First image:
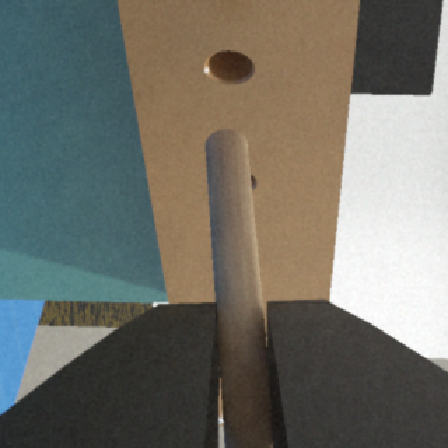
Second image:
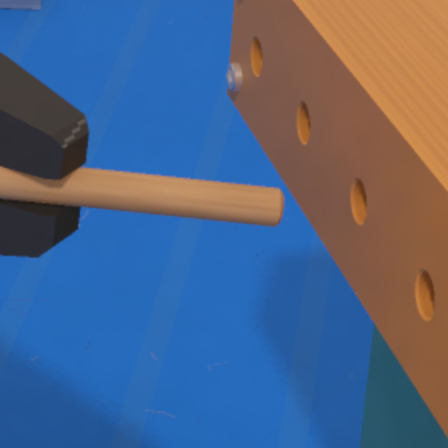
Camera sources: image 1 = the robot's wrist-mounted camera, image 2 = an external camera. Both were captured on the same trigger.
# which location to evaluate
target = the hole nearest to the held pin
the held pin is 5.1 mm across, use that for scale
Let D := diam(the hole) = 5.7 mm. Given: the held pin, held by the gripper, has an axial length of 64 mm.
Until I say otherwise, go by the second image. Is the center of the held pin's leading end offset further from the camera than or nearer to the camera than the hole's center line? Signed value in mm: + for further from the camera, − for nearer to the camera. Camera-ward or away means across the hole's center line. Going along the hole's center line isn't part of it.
-0.5

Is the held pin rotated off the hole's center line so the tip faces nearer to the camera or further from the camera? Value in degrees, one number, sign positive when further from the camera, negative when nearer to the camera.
-4

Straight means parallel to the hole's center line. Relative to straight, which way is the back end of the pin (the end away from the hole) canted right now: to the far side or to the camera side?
Far side

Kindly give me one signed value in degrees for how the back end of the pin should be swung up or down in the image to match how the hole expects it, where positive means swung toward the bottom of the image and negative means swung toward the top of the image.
+9°

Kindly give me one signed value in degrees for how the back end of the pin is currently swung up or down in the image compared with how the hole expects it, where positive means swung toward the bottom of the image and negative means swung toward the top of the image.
-9°
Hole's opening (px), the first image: (229, 68)
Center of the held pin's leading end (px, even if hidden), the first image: (225, 141)
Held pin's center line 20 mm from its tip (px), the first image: (236, 269)
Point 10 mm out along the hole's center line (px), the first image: (225, 132)
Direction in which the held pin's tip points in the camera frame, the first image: [-0.07, -0.81, 0.59]
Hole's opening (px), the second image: (358, 201)
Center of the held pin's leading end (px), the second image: (280, 207)
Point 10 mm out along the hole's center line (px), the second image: (286, 205)
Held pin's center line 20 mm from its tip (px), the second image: (130, 192)
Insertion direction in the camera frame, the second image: [0.98, -0.05, 0.21]
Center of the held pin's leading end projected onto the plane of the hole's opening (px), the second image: (359, 202)
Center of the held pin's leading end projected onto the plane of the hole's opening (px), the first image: (230, 71)
